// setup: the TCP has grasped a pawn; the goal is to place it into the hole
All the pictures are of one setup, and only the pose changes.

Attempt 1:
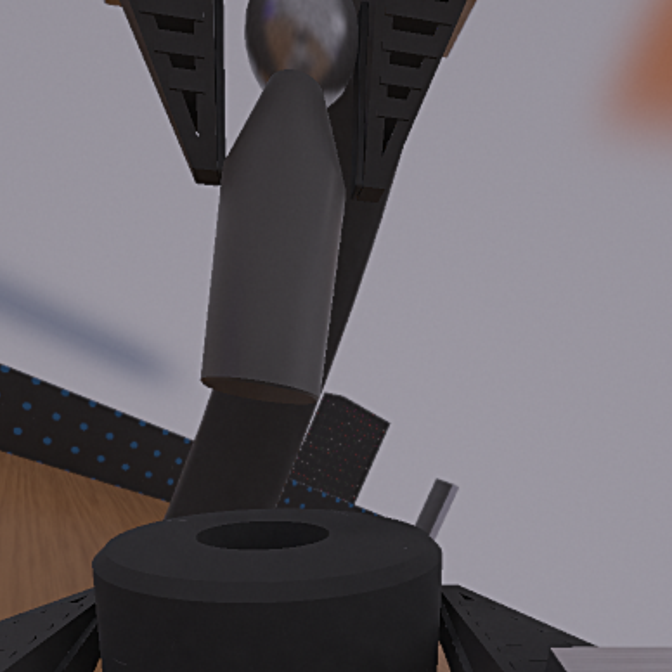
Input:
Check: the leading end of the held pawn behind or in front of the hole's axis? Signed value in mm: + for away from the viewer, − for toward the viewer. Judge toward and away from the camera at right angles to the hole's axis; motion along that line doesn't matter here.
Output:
11
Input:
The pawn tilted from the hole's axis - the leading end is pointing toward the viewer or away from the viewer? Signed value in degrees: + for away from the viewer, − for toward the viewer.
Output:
-4
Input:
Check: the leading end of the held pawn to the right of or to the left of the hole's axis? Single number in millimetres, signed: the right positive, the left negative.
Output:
0
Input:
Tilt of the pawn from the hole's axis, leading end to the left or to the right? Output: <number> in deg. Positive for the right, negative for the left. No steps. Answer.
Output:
-8
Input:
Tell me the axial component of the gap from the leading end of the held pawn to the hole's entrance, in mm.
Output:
24 mm

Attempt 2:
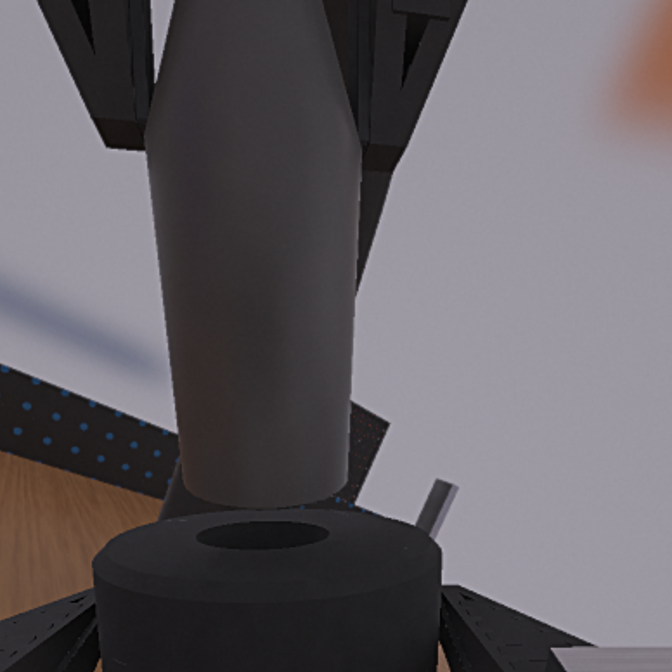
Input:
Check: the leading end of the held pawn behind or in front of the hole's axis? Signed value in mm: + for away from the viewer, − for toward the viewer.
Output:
-16
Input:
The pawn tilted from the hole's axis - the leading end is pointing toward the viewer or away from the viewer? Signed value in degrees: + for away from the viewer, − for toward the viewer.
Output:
15
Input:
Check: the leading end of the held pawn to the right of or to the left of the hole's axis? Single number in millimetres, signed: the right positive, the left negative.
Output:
1
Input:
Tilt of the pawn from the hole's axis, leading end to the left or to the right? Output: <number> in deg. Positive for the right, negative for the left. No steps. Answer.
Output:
1
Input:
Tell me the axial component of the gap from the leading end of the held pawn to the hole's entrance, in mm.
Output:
11 mm

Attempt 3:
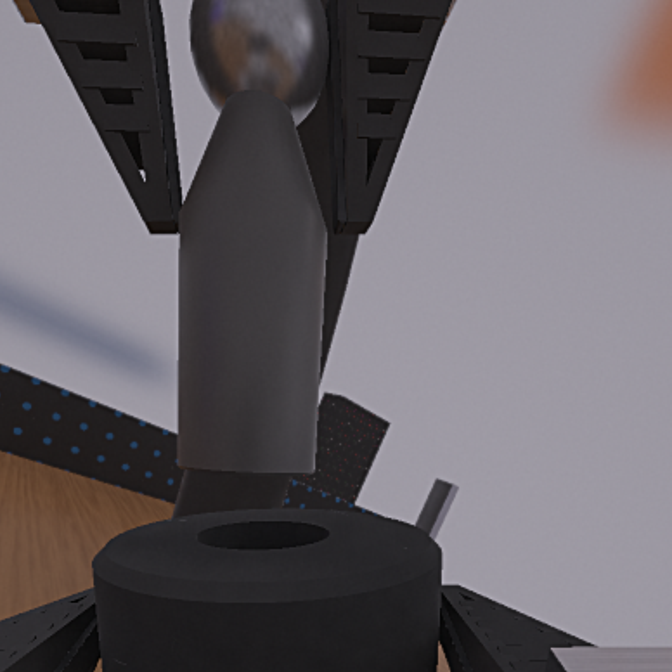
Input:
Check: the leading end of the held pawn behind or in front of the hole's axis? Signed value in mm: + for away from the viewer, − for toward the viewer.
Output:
-2
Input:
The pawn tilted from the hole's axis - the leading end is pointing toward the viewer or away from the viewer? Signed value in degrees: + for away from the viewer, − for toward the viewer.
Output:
-1
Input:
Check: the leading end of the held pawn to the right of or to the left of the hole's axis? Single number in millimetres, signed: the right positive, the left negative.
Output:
-2
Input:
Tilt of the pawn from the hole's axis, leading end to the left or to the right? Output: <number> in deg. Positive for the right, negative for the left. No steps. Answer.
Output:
-4
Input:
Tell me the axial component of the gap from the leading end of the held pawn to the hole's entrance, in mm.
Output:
11 mm

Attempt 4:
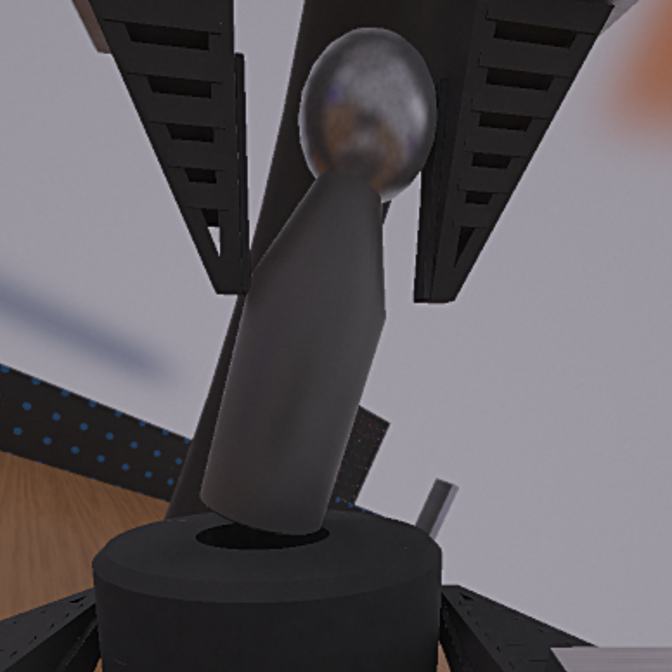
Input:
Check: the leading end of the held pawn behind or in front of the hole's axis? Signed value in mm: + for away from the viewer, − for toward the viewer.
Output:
3
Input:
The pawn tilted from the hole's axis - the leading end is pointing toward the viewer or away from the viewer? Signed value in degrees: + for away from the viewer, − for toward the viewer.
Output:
8
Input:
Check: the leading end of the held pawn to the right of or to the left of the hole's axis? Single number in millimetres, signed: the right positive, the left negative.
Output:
0
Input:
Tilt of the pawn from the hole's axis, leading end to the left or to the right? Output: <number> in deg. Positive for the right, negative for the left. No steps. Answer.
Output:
-16
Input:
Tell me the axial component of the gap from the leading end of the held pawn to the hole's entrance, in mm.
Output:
3 mm

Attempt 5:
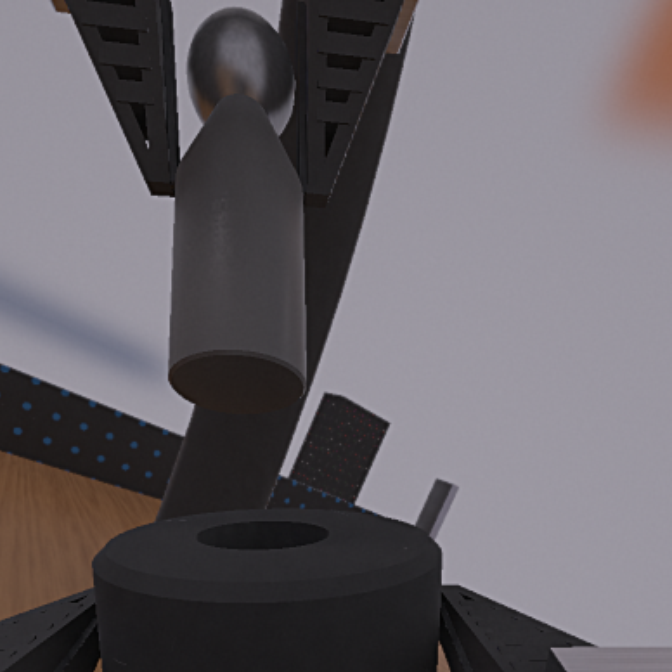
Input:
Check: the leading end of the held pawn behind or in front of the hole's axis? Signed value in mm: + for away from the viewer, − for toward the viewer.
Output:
0
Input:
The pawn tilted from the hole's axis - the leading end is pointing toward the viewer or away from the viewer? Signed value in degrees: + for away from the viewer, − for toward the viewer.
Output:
-21
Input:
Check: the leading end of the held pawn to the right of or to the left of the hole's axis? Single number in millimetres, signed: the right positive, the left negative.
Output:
-3
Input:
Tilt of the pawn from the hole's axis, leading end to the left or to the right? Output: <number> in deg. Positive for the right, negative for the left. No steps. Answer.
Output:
-2
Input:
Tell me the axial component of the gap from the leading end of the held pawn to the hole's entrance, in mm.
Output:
24 mm
